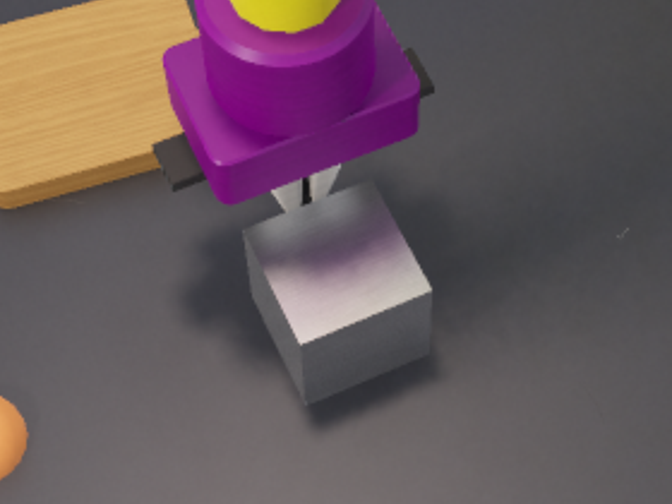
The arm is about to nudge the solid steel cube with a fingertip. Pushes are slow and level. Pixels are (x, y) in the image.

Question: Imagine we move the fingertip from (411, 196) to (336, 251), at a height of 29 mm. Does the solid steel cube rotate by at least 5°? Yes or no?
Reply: Yes
